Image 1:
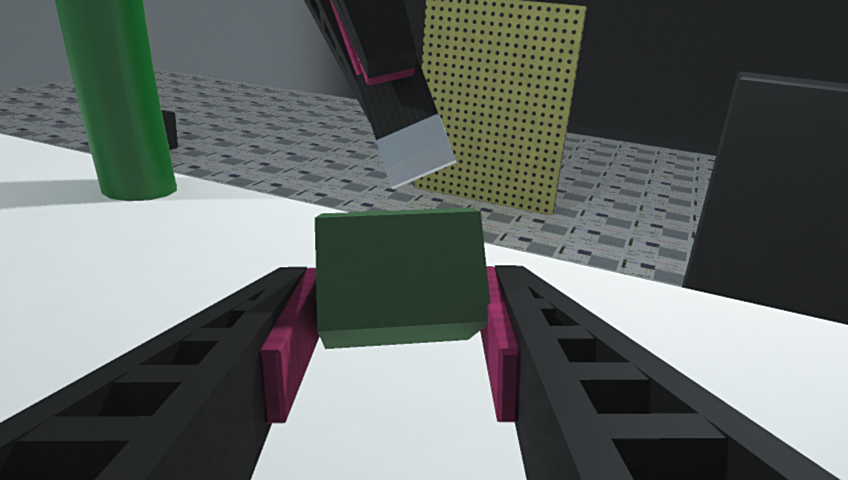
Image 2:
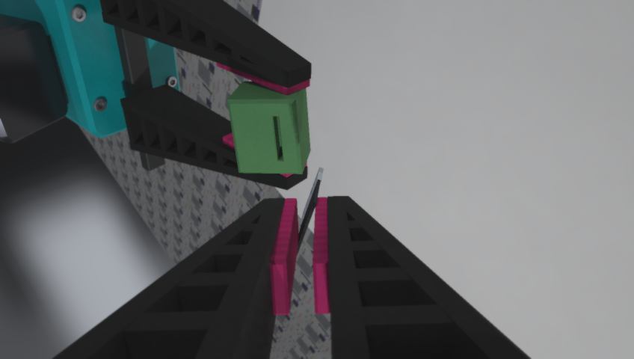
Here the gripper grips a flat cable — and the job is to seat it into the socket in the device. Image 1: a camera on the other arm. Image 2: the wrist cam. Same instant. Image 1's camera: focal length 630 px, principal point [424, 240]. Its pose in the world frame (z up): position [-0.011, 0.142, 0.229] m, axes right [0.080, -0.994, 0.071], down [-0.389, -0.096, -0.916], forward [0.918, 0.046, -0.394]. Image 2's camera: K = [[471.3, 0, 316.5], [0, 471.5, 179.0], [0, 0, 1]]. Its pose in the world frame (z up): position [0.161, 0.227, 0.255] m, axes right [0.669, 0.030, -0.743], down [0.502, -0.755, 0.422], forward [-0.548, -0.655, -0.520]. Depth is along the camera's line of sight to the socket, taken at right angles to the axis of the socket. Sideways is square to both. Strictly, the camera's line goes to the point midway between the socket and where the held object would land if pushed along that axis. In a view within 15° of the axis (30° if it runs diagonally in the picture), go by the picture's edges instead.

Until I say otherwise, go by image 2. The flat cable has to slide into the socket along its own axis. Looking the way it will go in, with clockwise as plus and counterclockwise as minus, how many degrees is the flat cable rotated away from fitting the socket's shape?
+21°
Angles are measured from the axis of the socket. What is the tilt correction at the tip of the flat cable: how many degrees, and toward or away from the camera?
14° toward the camera
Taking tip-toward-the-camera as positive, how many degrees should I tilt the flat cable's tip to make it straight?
14 degrees
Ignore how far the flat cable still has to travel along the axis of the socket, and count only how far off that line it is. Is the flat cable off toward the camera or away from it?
away
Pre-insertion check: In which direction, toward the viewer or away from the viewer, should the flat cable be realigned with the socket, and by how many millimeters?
Toward the viewer, 1.9 mm
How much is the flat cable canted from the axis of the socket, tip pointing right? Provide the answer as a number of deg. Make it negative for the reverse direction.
0
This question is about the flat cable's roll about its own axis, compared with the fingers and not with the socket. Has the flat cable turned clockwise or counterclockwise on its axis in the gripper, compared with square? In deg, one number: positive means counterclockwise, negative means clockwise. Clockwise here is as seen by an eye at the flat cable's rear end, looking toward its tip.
-21
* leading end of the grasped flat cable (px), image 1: [423, 174]
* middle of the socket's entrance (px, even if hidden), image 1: [392, 236]
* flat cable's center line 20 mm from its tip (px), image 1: [392, 84]
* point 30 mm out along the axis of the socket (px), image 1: [381, 65]
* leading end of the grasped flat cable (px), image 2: [313, 190]
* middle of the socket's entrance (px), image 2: [278, 139]
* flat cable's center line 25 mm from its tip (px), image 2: [304, 230]
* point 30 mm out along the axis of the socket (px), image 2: [248, 197]
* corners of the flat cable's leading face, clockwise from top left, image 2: [319, 166], [323, 168], [307, 213], [303, 211]
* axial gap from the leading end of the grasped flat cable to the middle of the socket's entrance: 14.7 mm
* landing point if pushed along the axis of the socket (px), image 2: [321, 162]
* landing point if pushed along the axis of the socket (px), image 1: [430, 253]
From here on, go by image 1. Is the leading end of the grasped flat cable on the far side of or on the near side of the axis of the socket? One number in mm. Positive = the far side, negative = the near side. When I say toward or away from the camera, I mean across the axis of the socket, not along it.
12.3
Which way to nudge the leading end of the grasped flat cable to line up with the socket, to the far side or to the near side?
near side
